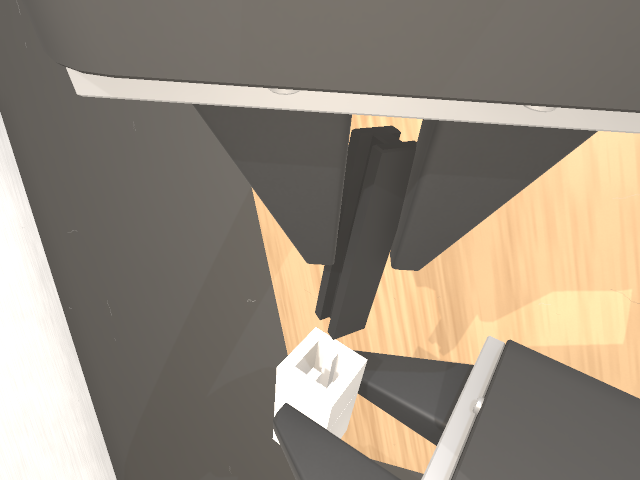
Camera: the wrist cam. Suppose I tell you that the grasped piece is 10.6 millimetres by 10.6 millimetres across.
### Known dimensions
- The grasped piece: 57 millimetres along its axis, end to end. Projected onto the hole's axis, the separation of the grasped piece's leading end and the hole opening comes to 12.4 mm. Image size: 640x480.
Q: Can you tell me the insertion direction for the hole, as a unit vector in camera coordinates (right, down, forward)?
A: [-0.10, 0.78, 0.61]

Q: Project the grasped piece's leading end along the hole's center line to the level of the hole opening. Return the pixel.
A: (333, 347)

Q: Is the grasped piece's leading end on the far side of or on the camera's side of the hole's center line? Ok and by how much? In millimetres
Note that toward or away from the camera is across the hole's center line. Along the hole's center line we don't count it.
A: Far side, 6.1 mm

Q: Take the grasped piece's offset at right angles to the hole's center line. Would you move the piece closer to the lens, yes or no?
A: Yes

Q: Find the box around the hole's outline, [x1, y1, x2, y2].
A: [296, 341, 349, 385]

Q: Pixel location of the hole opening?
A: (323, 362)

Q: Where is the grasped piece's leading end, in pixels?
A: (339, 321)

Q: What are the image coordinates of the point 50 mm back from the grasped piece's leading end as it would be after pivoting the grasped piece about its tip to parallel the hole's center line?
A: (369, 166)

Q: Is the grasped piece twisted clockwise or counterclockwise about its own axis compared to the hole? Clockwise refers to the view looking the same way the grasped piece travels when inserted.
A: Clockwise

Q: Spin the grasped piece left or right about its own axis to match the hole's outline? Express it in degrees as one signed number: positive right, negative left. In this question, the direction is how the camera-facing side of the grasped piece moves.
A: +25.5

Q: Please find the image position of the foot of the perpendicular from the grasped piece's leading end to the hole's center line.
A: (327, 336)

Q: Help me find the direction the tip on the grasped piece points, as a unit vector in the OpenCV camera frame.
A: [-0.14, 0.78, 0.61]

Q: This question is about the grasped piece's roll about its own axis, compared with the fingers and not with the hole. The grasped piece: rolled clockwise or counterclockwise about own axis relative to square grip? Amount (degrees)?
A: Counterclockwise, 31.0°

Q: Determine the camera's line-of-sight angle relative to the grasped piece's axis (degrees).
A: 41.5°

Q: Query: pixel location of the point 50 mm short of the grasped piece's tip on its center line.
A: (379, 167)

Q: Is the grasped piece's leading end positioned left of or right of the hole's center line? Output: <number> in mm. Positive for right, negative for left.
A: +2.4

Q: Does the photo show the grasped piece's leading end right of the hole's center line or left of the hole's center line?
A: Right
